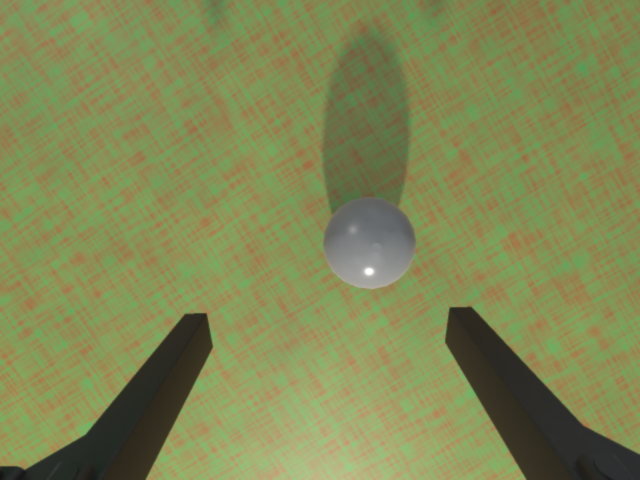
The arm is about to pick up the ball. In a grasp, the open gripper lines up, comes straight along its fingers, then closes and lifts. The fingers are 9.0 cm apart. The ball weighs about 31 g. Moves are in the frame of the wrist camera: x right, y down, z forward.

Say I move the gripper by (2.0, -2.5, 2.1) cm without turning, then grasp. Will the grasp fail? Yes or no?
Yes

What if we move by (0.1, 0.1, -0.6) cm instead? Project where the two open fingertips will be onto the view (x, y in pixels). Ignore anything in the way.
(206, 338) and (456, 332)

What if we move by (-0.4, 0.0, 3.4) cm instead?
(226, 310) and (408, 305)
